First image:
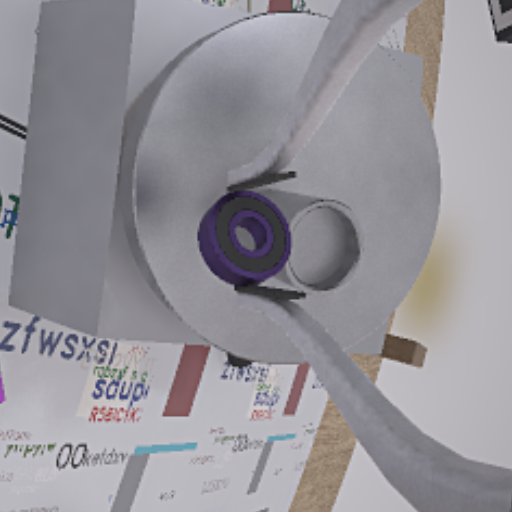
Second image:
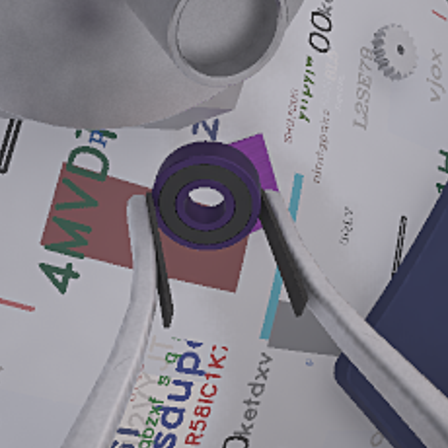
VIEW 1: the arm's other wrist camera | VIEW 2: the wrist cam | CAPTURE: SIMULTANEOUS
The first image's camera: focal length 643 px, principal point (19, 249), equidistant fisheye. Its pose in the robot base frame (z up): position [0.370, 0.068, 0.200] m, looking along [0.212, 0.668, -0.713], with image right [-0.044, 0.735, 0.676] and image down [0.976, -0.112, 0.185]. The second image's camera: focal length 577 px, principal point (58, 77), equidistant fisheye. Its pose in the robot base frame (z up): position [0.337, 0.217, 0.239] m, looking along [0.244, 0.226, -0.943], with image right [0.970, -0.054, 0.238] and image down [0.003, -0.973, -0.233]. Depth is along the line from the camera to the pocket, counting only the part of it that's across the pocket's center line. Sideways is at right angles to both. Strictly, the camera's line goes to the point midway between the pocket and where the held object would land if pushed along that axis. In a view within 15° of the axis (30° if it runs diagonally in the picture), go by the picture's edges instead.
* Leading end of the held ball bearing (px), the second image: (207, 189)
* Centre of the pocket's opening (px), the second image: (230, 28)
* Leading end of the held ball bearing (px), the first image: (239, 242)
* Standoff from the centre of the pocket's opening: 12.3 mm
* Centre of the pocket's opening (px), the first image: (325, 248)
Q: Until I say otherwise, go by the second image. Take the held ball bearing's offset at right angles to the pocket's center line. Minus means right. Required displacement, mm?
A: -26.5 mm
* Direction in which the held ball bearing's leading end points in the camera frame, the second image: [0.30, -0.33, 0.89]
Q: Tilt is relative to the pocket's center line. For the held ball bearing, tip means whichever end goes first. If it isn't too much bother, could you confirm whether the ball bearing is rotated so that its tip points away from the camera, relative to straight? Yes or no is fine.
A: Yes
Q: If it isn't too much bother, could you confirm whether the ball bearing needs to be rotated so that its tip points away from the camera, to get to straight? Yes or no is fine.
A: No
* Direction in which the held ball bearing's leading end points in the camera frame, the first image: [-0.12, 0.31, 0.94]
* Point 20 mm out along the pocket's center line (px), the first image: (360, 260)
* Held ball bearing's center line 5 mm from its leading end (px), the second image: (205, 200)
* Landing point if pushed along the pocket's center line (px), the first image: (223, 236)
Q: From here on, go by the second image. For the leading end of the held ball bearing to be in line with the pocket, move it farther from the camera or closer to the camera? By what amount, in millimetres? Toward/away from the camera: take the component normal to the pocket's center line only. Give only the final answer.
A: Closer, 21.6 mm
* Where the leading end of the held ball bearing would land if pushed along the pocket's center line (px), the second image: (189, 158)
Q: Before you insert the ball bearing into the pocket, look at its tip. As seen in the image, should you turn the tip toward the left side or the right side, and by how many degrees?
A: The left side, 16 degrees
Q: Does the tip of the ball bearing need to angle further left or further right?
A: Further left
